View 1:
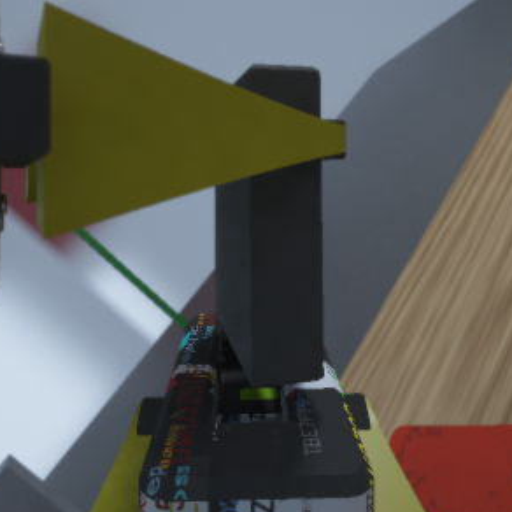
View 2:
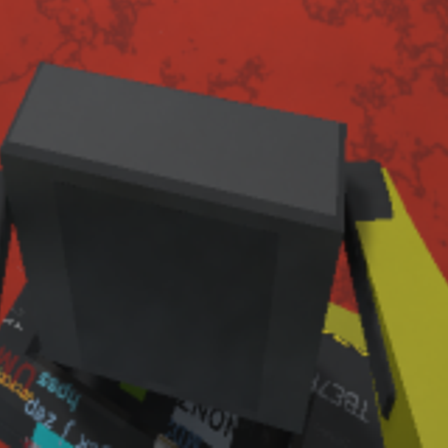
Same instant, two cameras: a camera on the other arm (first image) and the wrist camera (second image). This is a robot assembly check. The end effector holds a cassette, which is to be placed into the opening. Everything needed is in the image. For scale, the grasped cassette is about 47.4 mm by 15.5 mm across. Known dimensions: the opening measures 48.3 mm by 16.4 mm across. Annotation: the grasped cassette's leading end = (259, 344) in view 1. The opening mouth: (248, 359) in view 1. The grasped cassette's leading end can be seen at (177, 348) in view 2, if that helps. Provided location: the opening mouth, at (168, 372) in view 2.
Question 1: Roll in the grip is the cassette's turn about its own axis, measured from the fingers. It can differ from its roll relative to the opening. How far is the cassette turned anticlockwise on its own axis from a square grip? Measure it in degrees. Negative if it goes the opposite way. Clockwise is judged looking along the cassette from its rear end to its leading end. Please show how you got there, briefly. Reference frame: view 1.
Across its leading end, its midline runs from (234, 346) to (284, 341)
Square in the fingers, that would run from (236, 349) to (281, 339)
So it's rolled about 15° clockwise
Final answer: -15
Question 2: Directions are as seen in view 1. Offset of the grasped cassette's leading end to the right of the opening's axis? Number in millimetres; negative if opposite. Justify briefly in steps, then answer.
Leading end at (259, 344), opening at (248, 359)
Gap along the axis ≈ 4.0 mm
Pushed straight in, it lands at (259, 359)
Its miss has a component of 11.1 px to the right
Scale that way ≈ 3.9 px/mm
Offset = 11.1 / 3.9 = 2.8 mm
Final answer: 2.8
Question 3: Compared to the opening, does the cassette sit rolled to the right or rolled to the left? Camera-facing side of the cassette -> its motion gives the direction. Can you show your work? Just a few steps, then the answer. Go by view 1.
Across its leading end, its midline runs from (234, 346) to (284, 341)
Matched to the opening, that would run from (233, 344) to (285, 343)
So it's rolled about 13° to the right
Final answer: Right
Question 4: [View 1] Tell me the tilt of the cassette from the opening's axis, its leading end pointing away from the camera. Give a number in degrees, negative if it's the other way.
-4
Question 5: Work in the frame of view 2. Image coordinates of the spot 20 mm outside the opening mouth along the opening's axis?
(173, 326)
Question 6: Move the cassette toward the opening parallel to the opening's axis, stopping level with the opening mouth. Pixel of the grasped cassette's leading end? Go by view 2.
(176, 357)
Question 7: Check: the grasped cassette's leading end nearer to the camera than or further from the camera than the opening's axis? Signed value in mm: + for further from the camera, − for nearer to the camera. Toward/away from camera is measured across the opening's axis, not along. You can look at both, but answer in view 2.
2.7
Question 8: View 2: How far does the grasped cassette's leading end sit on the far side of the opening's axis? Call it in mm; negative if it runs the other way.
2.7
